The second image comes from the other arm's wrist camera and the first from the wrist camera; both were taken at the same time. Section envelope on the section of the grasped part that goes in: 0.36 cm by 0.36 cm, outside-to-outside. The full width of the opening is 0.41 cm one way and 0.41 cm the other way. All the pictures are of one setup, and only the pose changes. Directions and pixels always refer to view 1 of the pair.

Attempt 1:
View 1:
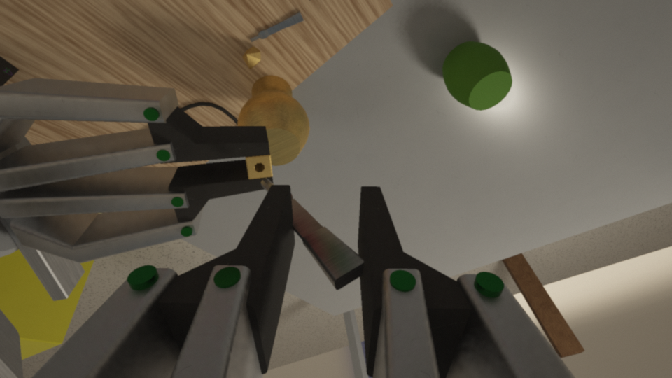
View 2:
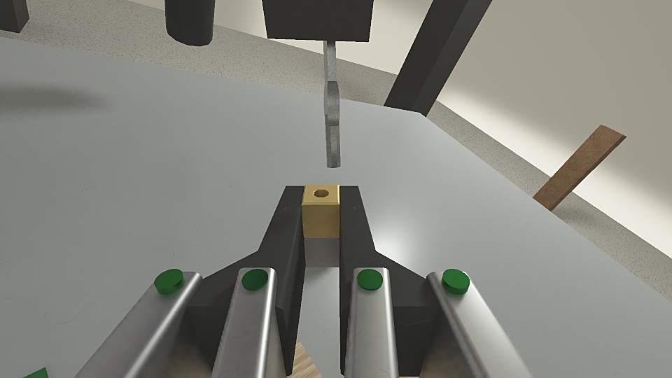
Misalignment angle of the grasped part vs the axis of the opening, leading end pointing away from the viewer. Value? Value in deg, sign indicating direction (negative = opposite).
3
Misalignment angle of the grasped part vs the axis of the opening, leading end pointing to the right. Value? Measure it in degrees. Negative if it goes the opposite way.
-17
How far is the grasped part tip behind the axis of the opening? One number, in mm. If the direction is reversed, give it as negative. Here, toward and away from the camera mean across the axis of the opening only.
3
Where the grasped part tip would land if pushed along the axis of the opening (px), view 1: (264, 174)

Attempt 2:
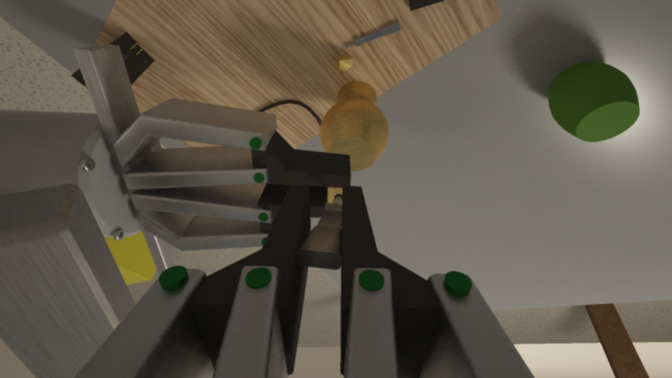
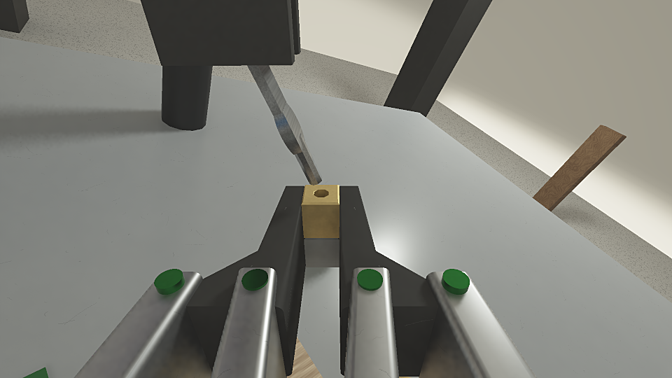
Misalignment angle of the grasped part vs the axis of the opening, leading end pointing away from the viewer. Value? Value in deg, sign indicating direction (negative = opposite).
21
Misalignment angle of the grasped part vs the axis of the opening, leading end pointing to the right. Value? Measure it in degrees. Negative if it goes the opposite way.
4
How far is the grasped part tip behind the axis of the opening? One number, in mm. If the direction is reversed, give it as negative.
-1
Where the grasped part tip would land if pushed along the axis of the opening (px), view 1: (337, 195)
